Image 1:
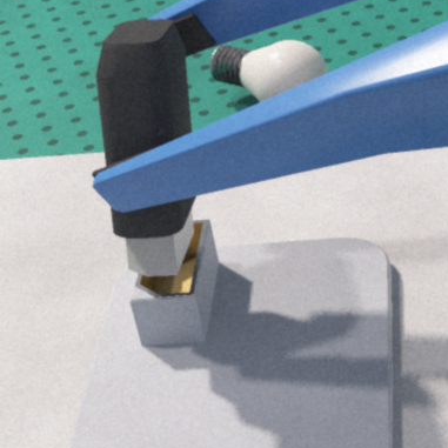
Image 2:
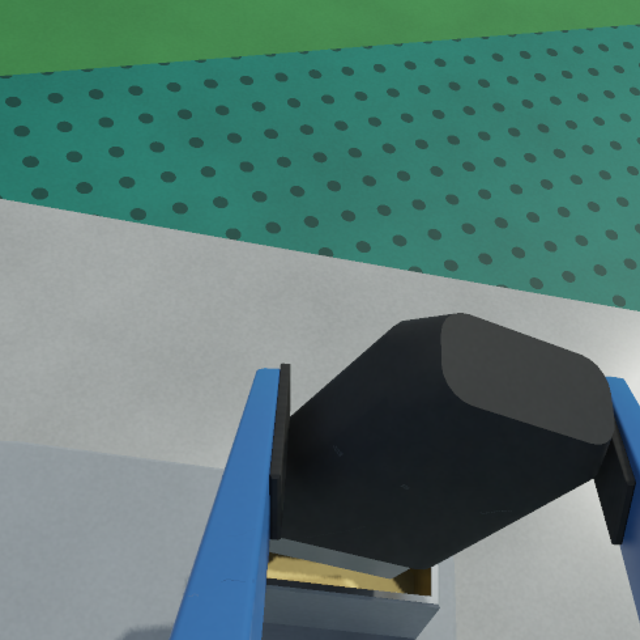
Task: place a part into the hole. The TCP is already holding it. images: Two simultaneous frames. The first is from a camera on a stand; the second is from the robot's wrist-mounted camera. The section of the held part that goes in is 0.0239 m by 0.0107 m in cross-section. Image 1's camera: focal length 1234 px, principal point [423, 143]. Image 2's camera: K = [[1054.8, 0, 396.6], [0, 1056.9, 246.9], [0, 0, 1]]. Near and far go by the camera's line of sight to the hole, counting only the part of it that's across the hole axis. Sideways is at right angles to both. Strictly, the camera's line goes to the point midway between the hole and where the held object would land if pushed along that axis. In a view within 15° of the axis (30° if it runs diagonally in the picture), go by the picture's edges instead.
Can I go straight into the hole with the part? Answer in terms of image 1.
Not yet. Tilt the part's tail end 7° left and 15° toward the camera, pivoting on its lower end. Move the part 1.9 mm right and 5.9 mm away from the camera. Then slide it straight in.
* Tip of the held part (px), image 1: [161, 254]
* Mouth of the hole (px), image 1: [171, 257]
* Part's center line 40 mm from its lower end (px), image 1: [143, 74]
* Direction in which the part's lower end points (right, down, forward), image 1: [0.03, 0.95, 0.30]
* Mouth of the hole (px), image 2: [350, 549]
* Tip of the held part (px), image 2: [317, 525]
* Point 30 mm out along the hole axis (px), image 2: [405, 452]
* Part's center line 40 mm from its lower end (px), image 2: [481, 412]
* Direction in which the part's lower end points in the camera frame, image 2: [-0.52, 0.51, 0.69]
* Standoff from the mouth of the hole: 6.1 mm
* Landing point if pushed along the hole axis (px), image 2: [309, 543]
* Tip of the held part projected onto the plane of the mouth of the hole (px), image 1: [166, 275]
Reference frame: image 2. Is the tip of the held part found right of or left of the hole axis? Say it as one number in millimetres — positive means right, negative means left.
-5.8
